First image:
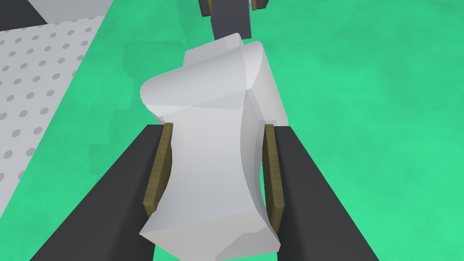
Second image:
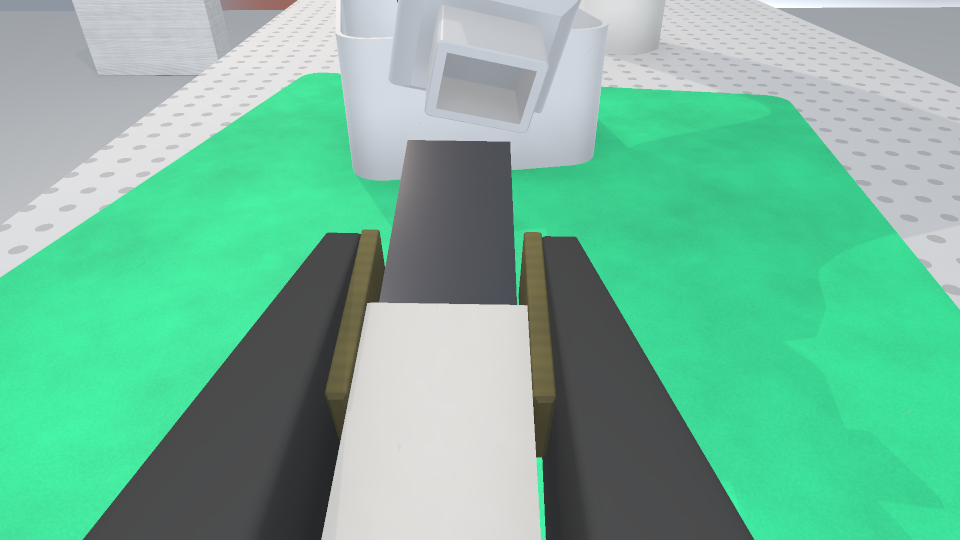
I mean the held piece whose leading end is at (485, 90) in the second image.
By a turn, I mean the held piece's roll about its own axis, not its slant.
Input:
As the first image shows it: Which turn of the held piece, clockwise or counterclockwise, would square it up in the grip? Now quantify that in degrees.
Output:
21° clockwise
